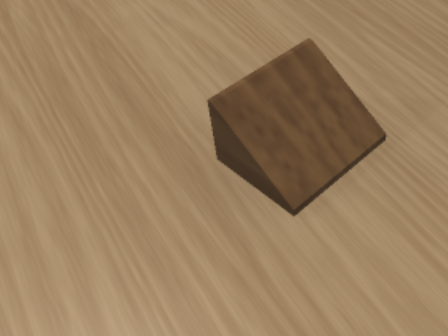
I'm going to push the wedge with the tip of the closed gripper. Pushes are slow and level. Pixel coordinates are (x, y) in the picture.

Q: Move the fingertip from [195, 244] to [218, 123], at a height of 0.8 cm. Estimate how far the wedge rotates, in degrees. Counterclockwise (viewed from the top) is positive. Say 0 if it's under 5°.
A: -44
